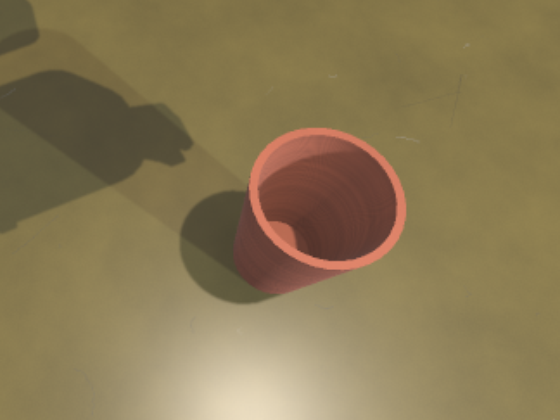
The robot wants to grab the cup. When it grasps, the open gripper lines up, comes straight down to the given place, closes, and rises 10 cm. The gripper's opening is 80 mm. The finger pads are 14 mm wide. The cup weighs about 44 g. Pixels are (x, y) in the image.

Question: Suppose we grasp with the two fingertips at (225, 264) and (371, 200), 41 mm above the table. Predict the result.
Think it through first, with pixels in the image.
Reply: Way in: clear.
The fingers overlap it by 39 mm from their tips.
Width at the pads: 62 mm
Once gripped, the pads press on it head-on.
Weight: about 44 g
Center of mass: (294, 230), 2 mm horizontally from the middle of where it's gripped
The pads can hold that.
Answer: It's held firmly, and lifts cleanly.
